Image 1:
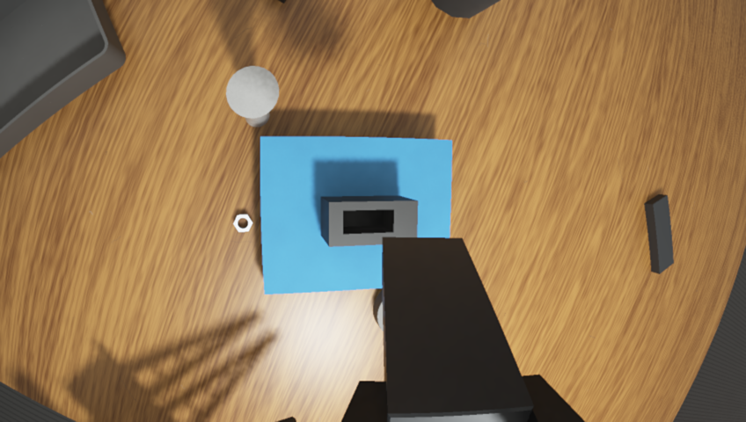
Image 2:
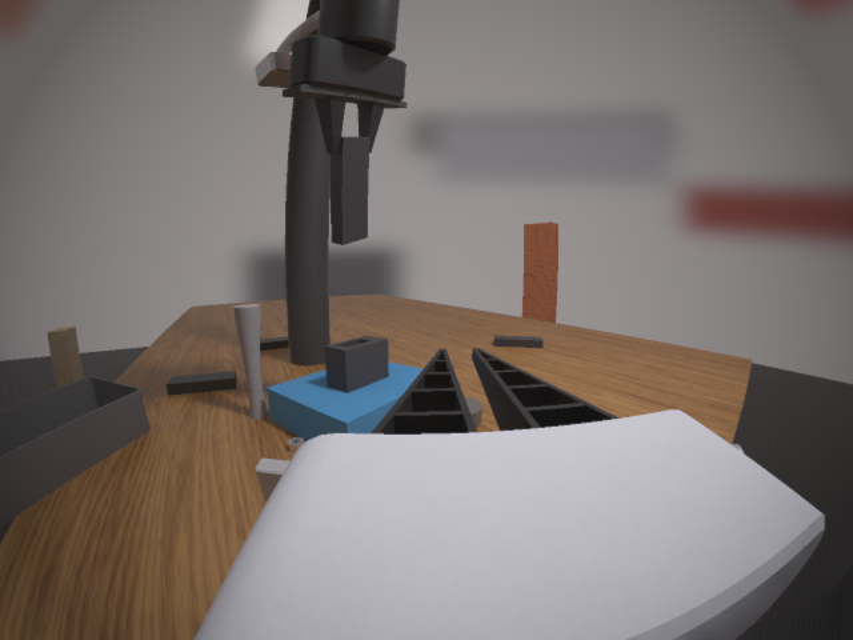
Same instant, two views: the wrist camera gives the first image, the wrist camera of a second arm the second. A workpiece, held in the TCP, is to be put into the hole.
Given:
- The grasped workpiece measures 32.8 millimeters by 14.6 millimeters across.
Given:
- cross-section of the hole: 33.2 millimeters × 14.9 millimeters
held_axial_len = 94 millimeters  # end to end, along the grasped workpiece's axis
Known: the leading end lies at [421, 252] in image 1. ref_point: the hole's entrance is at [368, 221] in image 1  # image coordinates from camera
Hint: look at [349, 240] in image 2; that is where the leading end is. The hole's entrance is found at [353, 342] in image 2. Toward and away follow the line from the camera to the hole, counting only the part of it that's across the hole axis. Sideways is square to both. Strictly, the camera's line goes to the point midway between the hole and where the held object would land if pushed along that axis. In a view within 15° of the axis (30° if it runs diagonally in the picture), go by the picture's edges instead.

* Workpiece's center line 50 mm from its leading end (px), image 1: [436, 324]
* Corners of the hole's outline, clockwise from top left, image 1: [343, 210], [394, 209], [393, 232], [343, 234]
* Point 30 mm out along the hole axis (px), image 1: [381, 229]
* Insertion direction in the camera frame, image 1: [-0.25, -0.12, 0.96]
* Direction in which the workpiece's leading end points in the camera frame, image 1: [0.01, -0.35, 0.94]
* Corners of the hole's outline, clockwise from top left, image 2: [335, 344], [360, 338], [371, 340], [346, 347]
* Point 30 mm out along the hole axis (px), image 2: [352, 311]
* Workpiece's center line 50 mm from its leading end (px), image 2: [349, 186]
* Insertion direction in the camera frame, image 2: [0.00, 0.99, 0.15]
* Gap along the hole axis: 95.4 mm
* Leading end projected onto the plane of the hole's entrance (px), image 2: [351, 342]
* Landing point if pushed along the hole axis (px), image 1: [366, 220]
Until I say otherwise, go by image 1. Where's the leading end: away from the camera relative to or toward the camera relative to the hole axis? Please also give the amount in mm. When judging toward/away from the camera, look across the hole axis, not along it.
Toward, 1.8 mm
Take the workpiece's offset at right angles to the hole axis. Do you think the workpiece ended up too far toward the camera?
Yes
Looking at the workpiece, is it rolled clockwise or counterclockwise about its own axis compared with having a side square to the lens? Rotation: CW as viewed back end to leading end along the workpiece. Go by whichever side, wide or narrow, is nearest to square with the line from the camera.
Clockwise
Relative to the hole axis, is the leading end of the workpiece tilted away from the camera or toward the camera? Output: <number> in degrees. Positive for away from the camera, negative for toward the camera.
5.5
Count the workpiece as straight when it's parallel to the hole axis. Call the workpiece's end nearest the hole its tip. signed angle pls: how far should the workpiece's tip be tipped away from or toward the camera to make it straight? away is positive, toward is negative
-5.5°
